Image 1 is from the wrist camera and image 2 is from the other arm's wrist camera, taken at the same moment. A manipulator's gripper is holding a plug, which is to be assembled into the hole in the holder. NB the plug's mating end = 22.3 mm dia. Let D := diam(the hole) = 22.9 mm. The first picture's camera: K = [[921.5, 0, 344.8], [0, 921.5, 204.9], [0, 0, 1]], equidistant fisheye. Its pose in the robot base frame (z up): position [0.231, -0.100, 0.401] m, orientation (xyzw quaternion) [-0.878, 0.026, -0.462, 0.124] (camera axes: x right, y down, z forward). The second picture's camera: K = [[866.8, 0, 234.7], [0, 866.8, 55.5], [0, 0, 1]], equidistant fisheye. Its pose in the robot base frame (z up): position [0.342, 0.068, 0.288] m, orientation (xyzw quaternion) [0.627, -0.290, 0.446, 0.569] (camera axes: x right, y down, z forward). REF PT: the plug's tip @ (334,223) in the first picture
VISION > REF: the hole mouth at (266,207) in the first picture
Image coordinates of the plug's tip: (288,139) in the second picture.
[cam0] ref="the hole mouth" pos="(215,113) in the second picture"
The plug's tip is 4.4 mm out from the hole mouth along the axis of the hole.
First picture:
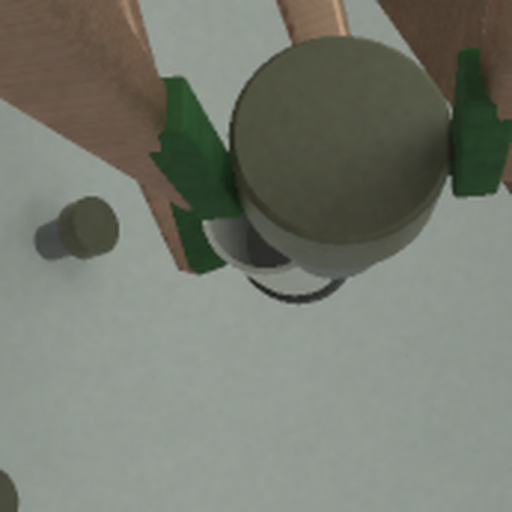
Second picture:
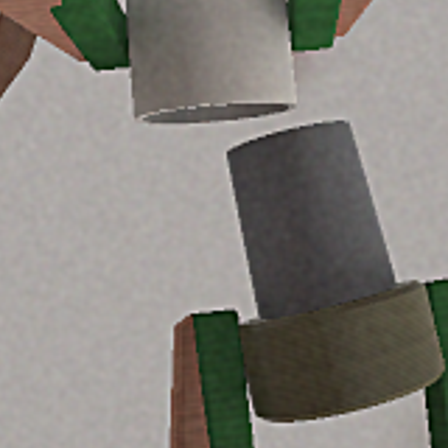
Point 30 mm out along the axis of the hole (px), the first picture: (237,172)
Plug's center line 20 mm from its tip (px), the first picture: (337,187)
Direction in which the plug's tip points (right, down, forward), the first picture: [-0.04, 0.30, 0.95]
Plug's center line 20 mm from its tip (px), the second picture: (317,258)
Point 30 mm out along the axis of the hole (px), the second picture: (233,307)
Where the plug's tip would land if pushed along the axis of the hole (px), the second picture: (285,112)
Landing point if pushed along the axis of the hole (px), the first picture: (336,227)

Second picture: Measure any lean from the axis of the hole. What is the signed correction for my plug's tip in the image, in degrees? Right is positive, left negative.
8°

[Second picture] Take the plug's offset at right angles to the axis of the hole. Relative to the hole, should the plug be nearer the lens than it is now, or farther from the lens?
Nearer

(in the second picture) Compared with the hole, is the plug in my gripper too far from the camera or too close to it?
It's too far from the camera.

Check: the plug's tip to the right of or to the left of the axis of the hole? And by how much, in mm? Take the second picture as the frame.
11.1 mm right

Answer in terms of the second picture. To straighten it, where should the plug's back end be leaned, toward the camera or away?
It should be leaned away from the camera.

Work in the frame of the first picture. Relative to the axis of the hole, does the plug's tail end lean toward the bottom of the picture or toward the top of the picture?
Up

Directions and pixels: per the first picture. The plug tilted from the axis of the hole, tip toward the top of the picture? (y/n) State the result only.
No
